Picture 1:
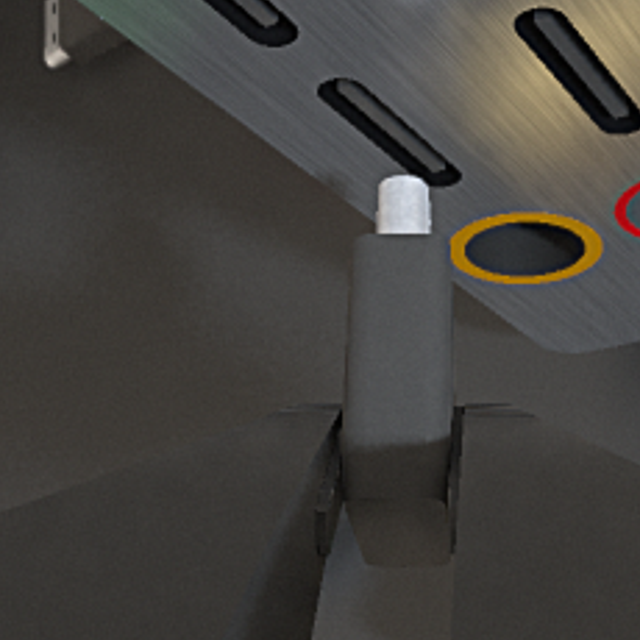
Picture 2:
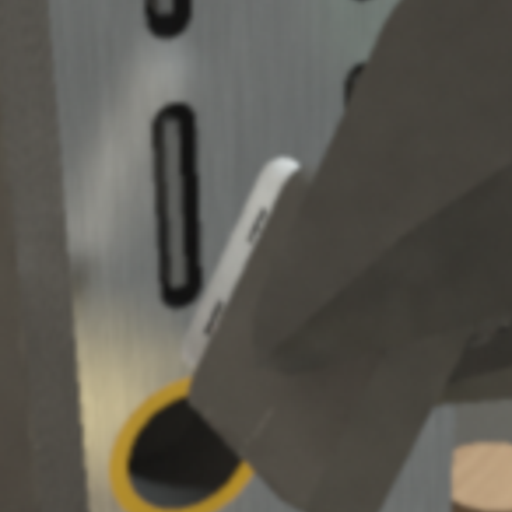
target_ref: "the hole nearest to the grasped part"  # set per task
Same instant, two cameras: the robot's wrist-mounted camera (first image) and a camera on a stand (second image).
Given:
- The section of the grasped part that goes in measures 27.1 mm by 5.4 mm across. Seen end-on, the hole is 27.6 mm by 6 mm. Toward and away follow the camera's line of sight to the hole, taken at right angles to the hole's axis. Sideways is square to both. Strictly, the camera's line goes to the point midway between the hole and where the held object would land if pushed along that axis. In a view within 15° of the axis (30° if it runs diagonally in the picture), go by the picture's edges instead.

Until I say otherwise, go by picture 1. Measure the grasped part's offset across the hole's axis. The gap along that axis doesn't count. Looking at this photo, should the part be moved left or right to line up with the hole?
It should be moved left.
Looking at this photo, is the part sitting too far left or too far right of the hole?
It's sitting too far right.
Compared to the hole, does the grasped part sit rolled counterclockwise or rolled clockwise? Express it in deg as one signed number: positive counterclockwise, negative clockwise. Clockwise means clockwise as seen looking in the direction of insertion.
-29
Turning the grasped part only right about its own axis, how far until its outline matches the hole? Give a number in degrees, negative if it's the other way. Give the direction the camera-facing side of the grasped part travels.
-29
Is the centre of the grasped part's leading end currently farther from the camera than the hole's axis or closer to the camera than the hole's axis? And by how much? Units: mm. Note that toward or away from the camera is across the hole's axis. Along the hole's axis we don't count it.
Farther, 0.4 mm
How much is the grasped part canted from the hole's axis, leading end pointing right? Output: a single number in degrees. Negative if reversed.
0
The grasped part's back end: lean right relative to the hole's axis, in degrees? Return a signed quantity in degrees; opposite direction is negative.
0
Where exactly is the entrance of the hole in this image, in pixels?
(393, 136)
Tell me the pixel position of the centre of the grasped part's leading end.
(408, 233)
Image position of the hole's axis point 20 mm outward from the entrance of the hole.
(388, 283)
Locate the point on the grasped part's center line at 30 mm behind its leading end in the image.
(402, 482)
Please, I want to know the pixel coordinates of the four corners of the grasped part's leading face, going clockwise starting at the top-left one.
(377, 175), (427, 175), (435, 282), (392, 282)
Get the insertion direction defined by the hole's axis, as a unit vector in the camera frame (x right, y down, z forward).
[-0.01, -0.88, 0.47]
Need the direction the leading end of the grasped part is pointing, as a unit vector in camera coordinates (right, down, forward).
[-0.01, -0.88, 0.47]
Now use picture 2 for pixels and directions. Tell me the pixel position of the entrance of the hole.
(177, 208)
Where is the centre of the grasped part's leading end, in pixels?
(239, 263)
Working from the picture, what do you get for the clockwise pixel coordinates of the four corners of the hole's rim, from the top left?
(149, 108), (196, 98), (203, 302), (160, 313)
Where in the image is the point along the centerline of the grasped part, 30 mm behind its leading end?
(367, 383)
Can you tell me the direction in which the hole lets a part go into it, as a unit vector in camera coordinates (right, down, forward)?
[-0.50, -0.52, 0.69]
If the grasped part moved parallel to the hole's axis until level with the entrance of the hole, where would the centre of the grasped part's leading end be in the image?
(190, 217)
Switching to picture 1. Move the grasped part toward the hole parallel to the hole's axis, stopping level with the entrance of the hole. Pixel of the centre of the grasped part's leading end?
(411, 139)
